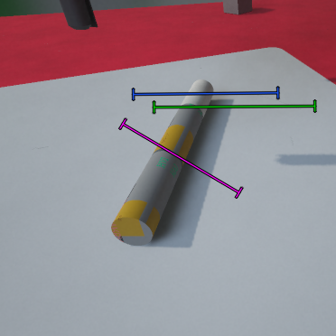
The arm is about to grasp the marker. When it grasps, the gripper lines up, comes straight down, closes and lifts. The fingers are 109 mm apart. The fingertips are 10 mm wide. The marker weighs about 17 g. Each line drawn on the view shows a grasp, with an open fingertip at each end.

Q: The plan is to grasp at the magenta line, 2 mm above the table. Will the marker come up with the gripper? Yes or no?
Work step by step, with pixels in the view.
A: Open fingertips: (122, 123) and (239, 192)
Way in: clear.
The fingers overlap it by 14 mm from their tips.
Width at the pads: 26 mm
Once gripped, the pads press on it head-on.
Weight: about 17 g
Center of mass: (178, 138), 8 mm horizontally from the middle of where it's gripped
The pads can hold that.
Answer: Yes
